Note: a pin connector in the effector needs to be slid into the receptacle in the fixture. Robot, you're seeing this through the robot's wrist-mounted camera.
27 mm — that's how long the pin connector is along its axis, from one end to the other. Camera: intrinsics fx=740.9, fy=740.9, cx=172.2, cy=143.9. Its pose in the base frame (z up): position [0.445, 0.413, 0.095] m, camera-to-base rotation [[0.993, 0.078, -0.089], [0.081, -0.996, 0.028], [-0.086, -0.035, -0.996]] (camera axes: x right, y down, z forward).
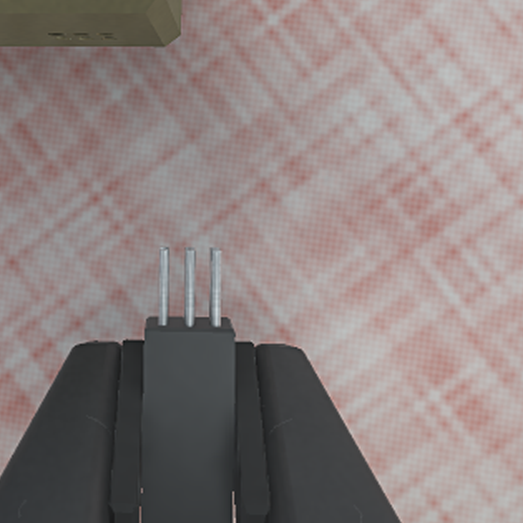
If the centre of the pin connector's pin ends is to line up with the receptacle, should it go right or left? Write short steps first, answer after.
Tip at [190, 248], receptacle at [83, 36]
Gap along the axis ≈ 21.6 mm
Pushed straight in, it lands at [193, 31]
Its miss has a component of 109.8 px right
Scale that way ≈ 9.77 px/mm
Offset = 109.8 / 9.77 = 11.2 mm
So: Left
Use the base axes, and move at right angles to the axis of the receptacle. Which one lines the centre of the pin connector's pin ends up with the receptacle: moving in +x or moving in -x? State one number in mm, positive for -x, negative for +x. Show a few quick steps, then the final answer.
Move right ≈ -11.2 mm, along [0.99, 0.06, -0.14]
Move away from the camera ≈ 4.3 mm, along [-0.14, -0.01, -0.99]
x: -11.2 × 0.99 + 4.3 × -0.14 = -11.7 mm
So: 11.7
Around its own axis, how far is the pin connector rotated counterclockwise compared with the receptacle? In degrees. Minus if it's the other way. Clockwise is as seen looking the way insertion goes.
-5
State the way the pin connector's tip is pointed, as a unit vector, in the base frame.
[-0.07, 1.00, 0.00]
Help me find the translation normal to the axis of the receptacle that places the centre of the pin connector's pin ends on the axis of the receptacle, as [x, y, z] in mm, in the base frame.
[-11.7, -0.8, -2.7]
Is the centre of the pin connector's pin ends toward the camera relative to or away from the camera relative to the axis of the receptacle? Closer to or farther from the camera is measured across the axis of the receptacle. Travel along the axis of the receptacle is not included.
Toward
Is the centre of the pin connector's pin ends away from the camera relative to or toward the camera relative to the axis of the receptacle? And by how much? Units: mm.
Toward, 4.3 mm
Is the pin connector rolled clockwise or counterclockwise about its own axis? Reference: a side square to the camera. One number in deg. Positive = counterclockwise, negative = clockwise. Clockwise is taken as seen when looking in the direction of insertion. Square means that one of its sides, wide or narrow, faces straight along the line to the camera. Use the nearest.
-1
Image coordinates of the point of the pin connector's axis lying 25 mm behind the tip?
[186, 505]
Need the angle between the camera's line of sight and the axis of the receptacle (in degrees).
80 deg
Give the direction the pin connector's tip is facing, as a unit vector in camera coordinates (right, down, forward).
[0.02, -1.00, 0.03]
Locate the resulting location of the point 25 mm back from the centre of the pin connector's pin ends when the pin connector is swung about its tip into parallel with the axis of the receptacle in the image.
[186, 505]
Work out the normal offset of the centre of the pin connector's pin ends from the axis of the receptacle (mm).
12.0 mm
